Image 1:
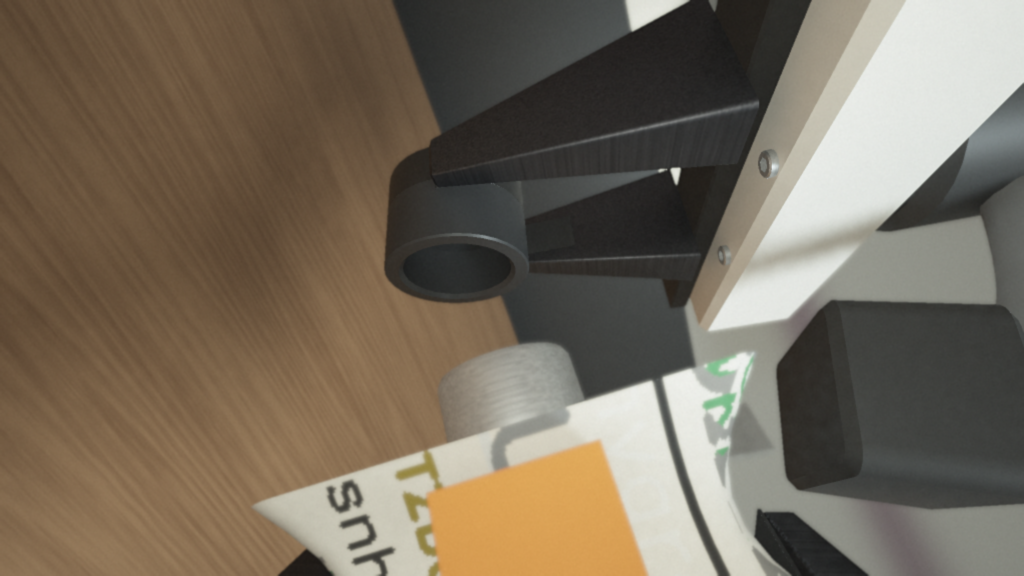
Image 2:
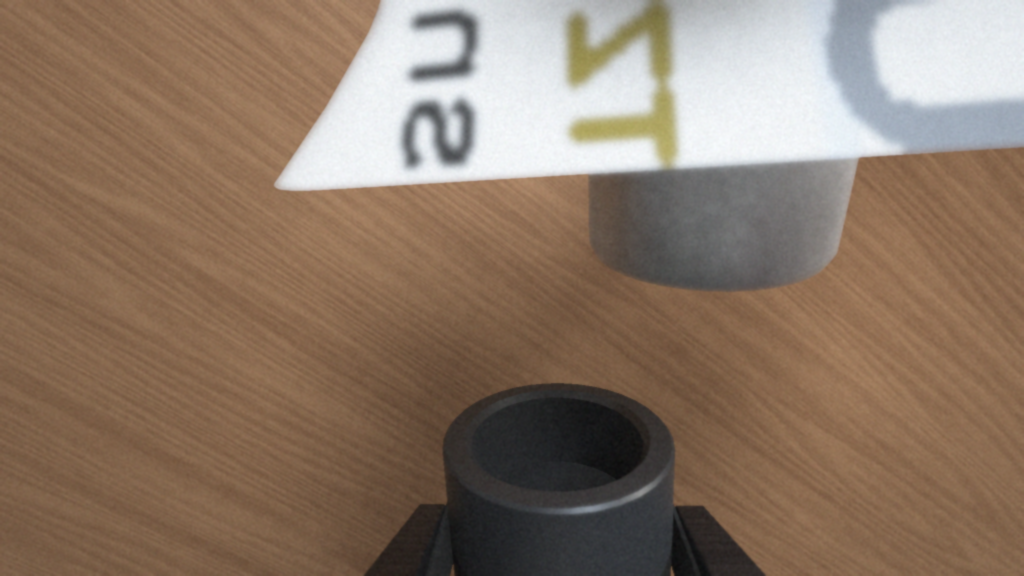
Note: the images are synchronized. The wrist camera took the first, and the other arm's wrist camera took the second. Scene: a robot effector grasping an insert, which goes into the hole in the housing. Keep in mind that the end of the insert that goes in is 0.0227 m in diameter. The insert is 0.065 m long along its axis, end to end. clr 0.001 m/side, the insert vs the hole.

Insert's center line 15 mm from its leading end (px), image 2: [715, 87]
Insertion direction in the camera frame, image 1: [-0.07, -0.89, 0.44]
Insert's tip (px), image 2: [701, 246]
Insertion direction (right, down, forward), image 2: [0.05, 0.97, 0.22]
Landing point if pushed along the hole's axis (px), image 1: [494, 229]
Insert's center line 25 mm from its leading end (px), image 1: [548, 533]
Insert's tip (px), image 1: [502, 370]
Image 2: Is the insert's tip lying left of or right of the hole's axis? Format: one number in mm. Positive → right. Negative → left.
+17.1
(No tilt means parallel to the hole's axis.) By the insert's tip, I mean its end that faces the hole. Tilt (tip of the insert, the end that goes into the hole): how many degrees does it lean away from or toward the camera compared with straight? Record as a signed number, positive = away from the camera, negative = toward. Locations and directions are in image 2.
12°
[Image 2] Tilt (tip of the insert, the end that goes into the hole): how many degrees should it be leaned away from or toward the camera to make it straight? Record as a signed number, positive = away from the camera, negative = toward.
-12°
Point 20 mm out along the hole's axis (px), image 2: [551, 298]
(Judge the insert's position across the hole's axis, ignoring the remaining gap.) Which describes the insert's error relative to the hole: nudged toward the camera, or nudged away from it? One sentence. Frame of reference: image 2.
It's nudged toward the camera.
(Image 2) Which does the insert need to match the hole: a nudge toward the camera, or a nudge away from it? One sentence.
It needs a nudge away from the camera.
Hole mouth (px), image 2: [555, 430]
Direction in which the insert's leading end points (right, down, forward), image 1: [-0.27, -0.86, 0.44]
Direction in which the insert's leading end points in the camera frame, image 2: [0.09, 0.91, 0.41]
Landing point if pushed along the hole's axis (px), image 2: [690, 485]
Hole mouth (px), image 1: [458, 274]
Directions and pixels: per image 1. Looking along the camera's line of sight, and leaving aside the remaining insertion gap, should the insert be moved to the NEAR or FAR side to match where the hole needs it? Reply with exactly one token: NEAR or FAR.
FAR
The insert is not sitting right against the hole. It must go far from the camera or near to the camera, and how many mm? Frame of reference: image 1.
Far from the camera, by 18.0 mm.
